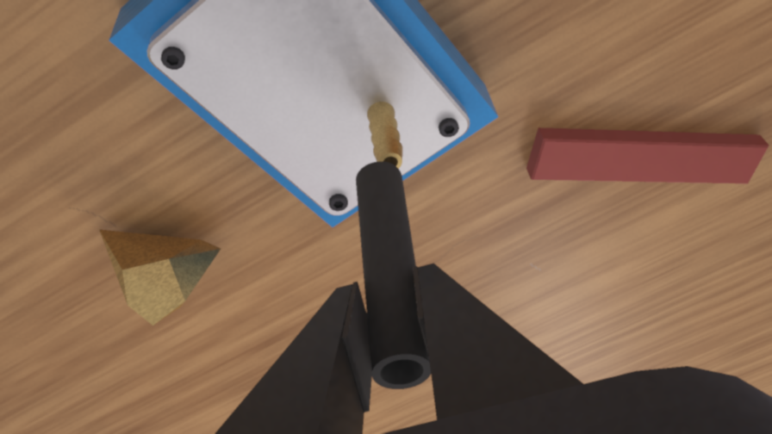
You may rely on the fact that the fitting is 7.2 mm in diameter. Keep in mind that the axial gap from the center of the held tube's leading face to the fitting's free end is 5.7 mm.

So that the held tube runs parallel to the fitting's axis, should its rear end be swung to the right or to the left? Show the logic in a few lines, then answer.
Leading end at [378, 178]
50 mm back along its center line: [400, 360]
If it were straight, that would be at [408, 353]
The difference has a component of 9.1 px to the left
At about 5.64 px/mm, that's 9.1 / 5.64 = 1.6 mm
Its rear end leans asin(1.6 / 50) = 2° that way, so its leading end points to the right
So: Right
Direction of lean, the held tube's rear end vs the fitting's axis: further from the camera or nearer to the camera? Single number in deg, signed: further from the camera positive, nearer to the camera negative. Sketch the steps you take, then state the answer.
Leading end at [378, 178]
50 mm back along its center line: [400, 360]
If it were straight, that would be at [408, 353]
The difference has a component of 5.7 px further from the camera
At about 3.47 px/mm, that's 5.7 / 3.47 = 1.6 mm
Its rear end leans asin(1.6 / 50) = 2° that way, so its leading end points nearer to the camera
So: 2
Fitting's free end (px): [390, 162]
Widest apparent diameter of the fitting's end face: 24 px
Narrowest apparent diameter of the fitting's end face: 19 px
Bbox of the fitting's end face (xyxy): [378, 152, 402, 172]
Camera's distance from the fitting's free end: 17.0 cm
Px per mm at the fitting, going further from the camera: 3.4
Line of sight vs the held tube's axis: 41°
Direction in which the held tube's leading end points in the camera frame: [-0.09, -0.69, 0.72]
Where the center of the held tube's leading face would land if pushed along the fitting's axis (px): [376, 163]
